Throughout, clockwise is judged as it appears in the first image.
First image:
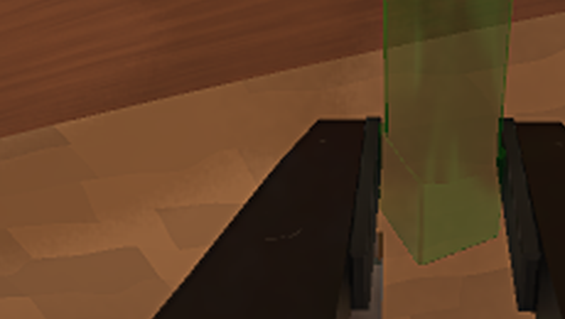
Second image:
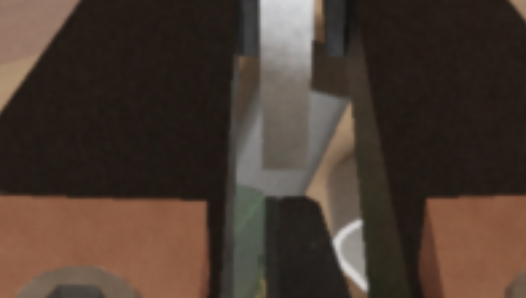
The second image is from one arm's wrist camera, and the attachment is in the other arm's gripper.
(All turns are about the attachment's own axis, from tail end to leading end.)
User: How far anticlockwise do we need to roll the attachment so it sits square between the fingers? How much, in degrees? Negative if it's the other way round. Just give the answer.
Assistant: -28

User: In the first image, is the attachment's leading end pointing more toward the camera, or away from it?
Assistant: Away
